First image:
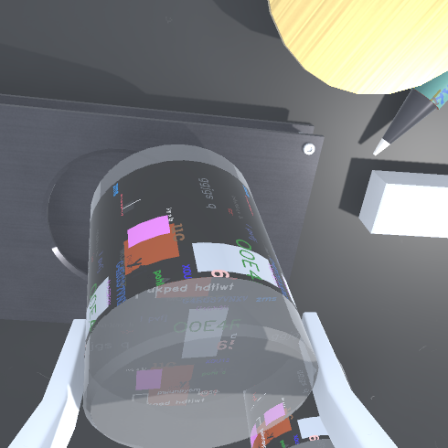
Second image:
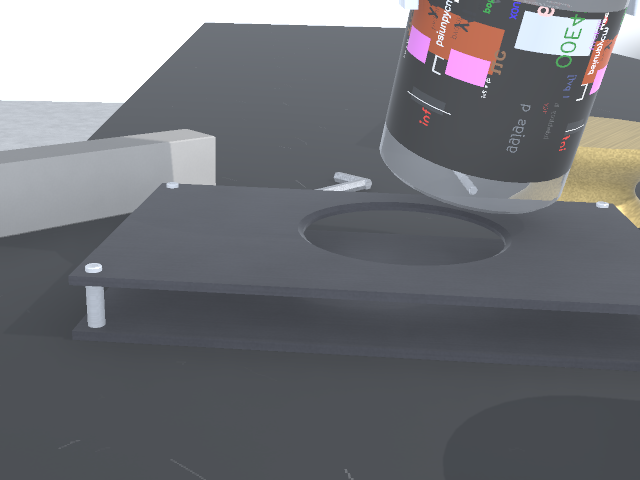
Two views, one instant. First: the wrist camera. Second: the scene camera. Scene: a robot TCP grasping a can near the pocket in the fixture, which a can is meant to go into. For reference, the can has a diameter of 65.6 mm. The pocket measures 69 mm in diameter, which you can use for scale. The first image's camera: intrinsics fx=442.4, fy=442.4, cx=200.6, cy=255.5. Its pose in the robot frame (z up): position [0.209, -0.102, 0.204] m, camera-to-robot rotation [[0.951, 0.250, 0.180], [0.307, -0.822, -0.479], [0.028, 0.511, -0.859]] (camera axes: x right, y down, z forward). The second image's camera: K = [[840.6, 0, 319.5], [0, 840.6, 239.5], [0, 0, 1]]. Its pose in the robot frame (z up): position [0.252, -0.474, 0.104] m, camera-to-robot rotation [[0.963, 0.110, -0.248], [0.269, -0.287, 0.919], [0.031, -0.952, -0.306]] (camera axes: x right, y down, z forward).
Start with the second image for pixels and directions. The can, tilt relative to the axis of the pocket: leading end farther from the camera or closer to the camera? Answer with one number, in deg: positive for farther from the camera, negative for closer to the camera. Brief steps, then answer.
If it were straight, the can would be seen about 77° from end-on
It's seen about 66° from end-on
Its rear end leans 77 - 66 = 11° closer to the camera, so its leading end points farther from the camera
=> 11
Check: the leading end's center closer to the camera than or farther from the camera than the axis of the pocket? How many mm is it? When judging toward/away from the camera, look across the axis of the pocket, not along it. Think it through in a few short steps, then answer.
The second image: leading end at [468, 170], pocket at [403, 229]
The first image: leading end at [172, 213], pocket at [122, 226]
Let g be the gap along the axis, d the offset away from the second image's camera, and s the offset to the right in the second image
s ≈ 21.0 mm
In the second image it looks 22.7 mm out along the axis: 0.96 g + 0.29 d - 0.01 s = 22.7
In the first image it looks -10.7 mm out along the axis: 0.47 g - 0.87 d - 0.12 s = -10.7
Solving: g = 18.1 mm, d = 19.2 mm
=> 19.2 mm farther
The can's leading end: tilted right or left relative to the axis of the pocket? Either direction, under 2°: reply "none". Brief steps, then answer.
Leading end at [468, 170]
50 mm back along its center line: [507, 33]
If it were straight, that would be at [481, 25]
The difference has a component of 25.6 px right
At about 3.07 px/mm, that's 25.6 / 3.07 = 8.3 mm
Its rear end leans asin(8.3 / 50) = 10° that way, so its leading end points left
=> left
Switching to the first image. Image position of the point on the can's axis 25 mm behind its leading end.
[179, 254]
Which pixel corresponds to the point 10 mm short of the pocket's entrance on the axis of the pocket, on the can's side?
[119, 236]
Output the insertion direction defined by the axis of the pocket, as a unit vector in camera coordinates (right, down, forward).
[-0.03, -0.51, 0.86]
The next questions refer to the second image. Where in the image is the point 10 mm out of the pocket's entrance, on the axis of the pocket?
[405, 201]
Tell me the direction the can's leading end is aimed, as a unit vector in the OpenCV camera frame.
[-0.16, 0.85, 0.51]
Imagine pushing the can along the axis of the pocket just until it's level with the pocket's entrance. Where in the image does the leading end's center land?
[464, 219]
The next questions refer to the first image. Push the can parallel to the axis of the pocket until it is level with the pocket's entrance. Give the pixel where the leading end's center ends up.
[173, 195]
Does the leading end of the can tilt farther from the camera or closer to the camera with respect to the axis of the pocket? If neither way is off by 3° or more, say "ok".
closer
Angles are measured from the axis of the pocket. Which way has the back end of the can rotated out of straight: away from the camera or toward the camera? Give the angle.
Away from the camera, 12°
